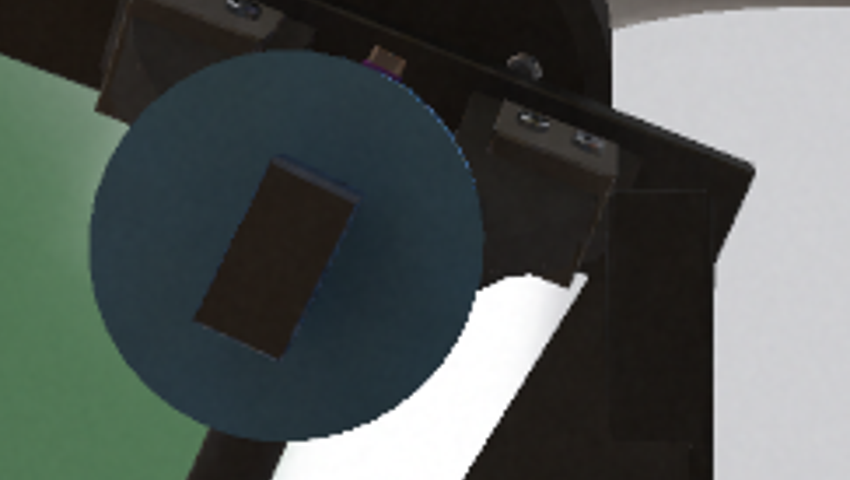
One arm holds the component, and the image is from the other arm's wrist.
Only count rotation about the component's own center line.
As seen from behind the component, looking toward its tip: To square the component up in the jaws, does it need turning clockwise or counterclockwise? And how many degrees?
Clockwise, 5 degrees
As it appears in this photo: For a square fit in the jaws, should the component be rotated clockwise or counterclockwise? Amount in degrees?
Counterclockwise, 5 degrees
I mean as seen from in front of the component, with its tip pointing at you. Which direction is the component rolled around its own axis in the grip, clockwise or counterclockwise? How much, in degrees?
Clockwise, 5 degrees
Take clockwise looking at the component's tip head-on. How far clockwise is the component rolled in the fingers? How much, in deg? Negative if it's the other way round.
5
